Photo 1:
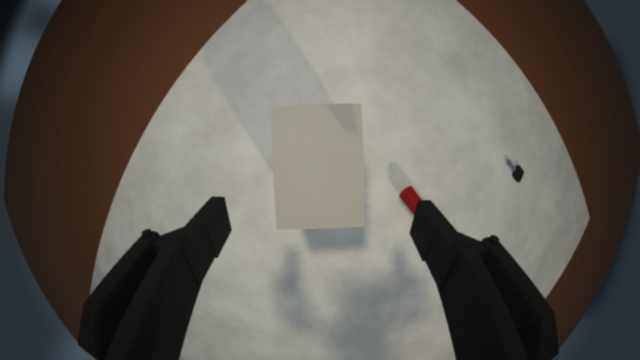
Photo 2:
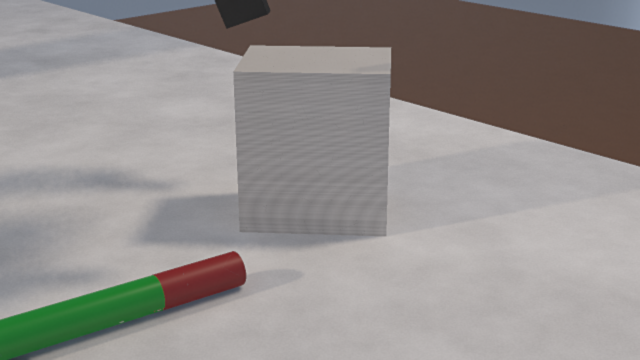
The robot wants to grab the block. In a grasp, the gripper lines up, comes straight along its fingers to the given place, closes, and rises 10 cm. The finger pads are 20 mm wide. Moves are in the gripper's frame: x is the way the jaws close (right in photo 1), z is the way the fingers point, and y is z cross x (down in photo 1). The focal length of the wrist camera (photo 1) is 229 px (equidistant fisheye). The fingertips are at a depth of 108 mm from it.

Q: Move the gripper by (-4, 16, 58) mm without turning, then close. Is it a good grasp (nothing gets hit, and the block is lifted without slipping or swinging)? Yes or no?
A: Yes

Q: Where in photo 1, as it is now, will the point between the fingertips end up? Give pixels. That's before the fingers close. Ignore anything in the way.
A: (316, 189)

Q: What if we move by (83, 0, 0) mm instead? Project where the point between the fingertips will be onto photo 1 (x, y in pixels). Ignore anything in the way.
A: (470, 215)

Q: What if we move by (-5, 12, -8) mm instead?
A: (310, 247)

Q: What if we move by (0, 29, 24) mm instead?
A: (320, 233)

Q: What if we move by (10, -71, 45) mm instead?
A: (340, 65)

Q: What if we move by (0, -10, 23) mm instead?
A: (321, 179)

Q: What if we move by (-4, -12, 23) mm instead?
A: (313, 174)

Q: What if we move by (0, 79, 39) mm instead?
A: (319, 269)

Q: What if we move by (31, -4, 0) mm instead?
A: (385, 212)
